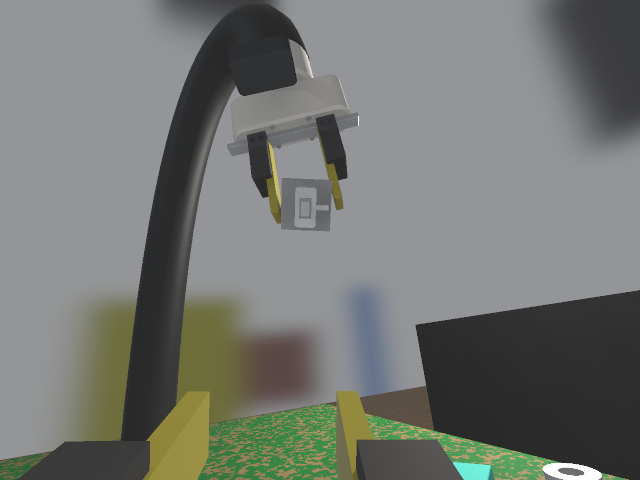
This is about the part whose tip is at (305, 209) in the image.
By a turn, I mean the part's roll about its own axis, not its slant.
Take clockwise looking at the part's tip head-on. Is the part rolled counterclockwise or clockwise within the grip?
clockwise

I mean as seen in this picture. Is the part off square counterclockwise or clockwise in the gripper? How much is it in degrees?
clockwise, 15°

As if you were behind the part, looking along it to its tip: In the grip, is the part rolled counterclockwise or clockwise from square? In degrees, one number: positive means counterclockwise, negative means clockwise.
15

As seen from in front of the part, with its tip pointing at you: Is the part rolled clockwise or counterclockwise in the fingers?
clockwise
